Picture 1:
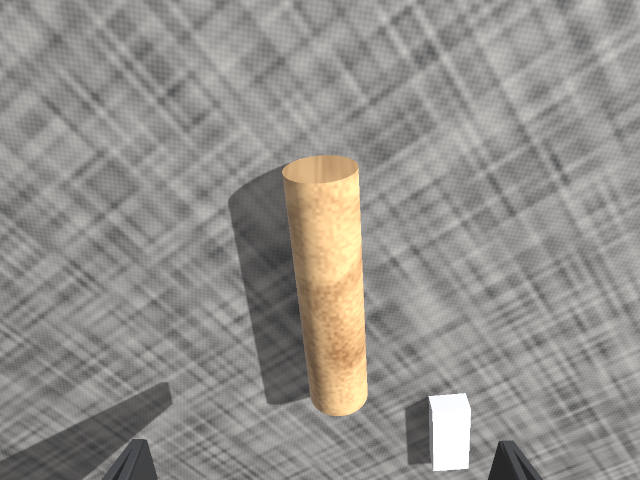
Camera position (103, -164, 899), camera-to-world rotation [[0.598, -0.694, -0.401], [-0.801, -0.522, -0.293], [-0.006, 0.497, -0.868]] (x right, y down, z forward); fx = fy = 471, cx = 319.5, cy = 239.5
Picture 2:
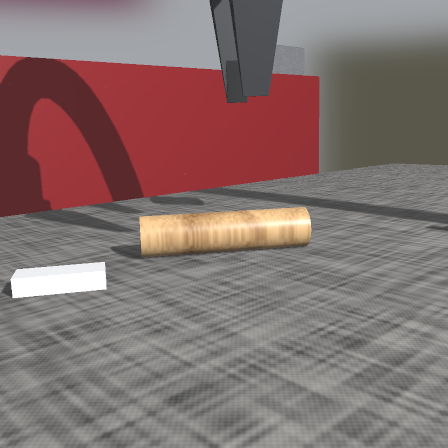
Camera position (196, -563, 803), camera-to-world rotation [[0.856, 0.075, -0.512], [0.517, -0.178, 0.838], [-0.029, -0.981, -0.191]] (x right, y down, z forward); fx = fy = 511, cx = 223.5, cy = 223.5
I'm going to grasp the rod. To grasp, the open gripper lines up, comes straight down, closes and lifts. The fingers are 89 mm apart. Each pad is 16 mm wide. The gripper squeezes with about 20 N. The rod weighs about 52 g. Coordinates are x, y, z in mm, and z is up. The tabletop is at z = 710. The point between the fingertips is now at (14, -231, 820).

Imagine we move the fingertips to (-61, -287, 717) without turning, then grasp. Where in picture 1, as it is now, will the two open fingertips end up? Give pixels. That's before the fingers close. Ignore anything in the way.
(243, 398) and (405, 399)

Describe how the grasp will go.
The fingers miss it, and close on air.
